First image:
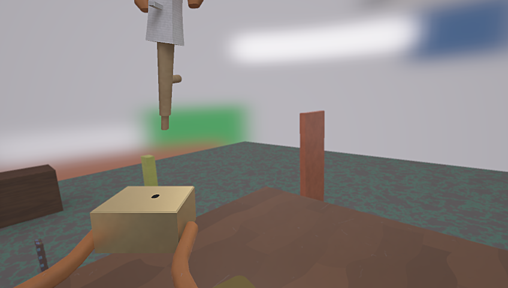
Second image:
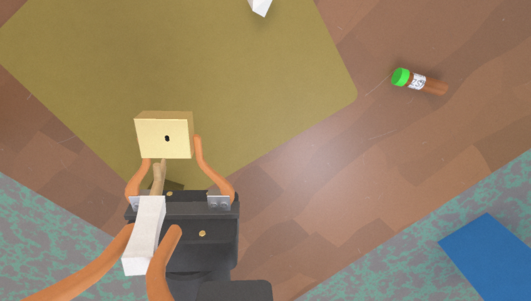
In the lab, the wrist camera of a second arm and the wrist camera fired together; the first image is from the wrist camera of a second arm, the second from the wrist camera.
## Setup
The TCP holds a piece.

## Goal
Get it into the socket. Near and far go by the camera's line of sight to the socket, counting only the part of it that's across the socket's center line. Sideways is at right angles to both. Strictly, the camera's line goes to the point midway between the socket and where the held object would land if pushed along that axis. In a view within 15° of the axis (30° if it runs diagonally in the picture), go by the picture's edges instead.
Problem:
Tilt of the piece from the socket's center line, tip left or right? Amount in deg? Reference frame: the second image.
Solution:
Left, 6.9 degrees
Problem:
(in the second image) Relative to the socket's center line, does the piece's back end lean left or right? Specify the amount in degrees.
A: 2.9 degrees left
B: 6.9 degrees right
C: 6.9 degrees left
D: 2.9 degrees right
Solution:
B
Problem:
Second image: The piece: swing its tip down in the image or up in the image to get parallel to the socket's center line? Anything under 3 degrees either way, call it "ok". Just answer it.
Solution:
Down
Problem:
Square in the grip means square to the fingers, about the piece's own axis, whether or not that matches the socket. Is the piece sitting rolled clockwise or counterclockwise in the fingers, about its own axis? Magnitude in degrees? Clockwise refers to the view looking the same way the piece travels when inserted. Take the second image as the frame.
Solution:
Unclear from this view: somewhere between 13.0 degrees clockwise and 29.0 degrees counterclockwise. I'd look again from closer, or from another side.
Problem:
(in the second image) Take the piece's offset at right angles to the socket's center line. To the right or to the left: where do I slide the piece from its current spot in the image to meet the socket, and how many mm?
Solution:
To the left, 6 mm
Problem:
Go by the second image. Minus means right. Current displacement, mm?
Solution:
-6 mm
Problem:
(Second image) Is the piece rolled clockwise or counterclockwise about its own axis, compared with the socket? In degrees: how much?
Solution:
Hard to tell from this view: probably between 27.0 degrees clockwise and 14.0 degrees counterclockwise. I'd look again from closer, or from another side.
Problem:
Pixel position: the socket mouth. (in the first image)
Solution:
[155, 196]
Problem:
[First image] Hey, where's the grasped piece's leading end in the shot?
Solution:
[165, 129]
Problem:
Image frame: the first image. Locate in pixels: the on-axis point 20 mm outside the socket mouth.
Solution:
[151, 147]
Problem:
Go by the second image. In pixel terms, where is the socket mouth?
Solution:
[167, 138]
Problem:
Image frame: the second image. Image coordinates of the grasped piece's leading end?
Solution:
[163, 160]
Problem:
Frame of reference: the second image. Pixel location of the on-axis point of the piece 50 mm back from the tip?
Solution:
[144, 244]
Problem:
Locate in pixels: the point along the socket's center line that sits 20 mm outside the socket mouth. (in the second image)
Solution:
[156, 153]
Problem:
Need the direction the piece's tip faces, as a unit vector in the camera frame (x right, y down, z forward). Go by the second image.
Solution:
[-0.18, -0.56, 0.81]
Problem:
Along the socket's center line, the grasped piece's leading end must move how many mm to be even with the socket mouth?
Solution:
27 mm
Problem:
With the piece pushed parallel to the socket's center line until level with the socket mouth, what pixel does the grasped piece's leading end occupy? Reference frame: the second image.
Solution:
[177, 139]
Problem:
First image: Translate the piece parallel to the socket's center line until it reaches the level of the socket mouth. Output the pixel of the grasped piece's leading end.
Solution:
[169, 196]
